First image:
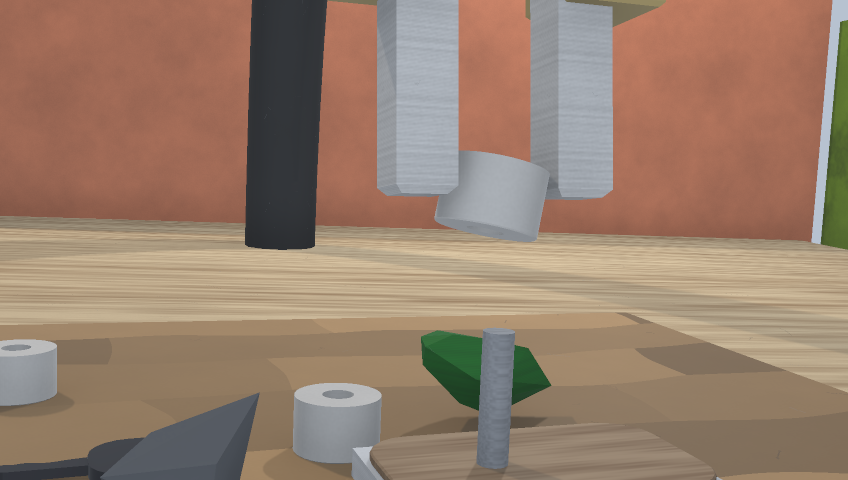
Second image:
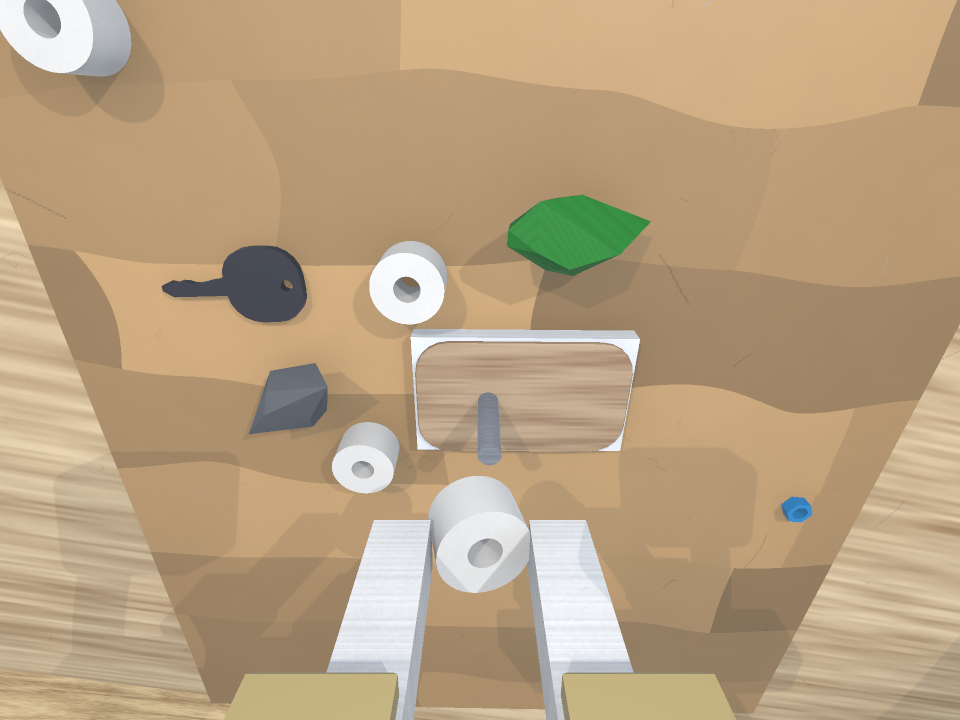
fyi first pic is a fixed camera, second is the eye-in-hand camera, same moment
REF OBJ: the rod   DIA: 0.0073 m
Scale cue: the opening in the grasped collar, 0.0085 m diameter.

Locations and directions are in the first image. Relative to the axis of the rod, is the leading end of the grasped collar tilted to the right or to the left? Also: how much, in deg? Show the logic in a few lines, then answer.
Leading end at (485, 230)
10 mm back along its center line: (494, 186)
If it were straight, that would be at (487, 185)
The difference has a component of 6.7 px to the right
At about 4.53 px/mm, that's 6.7 / 4.53 = 1.5 mm
Its back end leans asin(1.5 / 10) = 9° that way, so its leading end points to the left
Final answer: left, 9°
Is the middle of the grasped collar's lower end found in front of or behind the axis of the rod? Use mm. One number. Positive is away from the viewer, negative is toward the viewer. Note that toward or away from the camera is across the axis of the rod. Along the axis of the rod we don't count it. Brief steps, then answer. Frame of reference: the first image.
The first image: leading end at (485, 230), rod at (499, 331)
The second image: leading end at (472, 513), rod at (489, 455)
Let g be the gap along the axis, d the offset away from the first image's camera, and s the offset to the right in the first image
s ≈ -4.3 mm
In the first image it looks 21.9 mm out along the axis: 0.98 g + 0.2 d = 21.9
In the second image it looks 14.6 mm out along the axis: 0.63 g - 0.7 d + 0.35 s = 14.6
Solving: g = 22.8 mm, d = -2.4 mm
Final answer: -2.4
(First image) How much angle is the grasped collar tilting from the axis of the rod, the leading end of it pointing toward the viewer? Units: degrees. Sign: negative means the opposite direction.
12
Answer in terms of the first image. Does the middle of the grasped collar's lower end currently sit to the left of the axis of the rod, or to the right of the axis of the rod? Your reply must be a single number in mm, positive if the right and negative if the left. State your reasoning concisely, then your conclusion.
Leading end at (485, 230), rod at (499, 331)
Gap along the axis ≈ 22.9 mm
Pushed straight on, it lands at (480, 332)
Its miss has a component of 19.0 px to the left
Scale that way ≈ 4.46 px/mm
Offset = 19.0 / 4.46 = 4.3 mm
Final answer: -4.3
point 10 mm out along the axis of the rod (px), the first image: (501, 287)
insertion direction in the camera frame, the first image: [-0.04, 0.99, 0.10]
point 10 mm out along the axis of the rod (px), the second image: (490, 478)
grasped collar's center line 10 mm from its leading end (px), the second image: (480, 539)
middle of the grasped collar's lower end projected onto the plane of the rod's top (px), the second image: (473, 457)
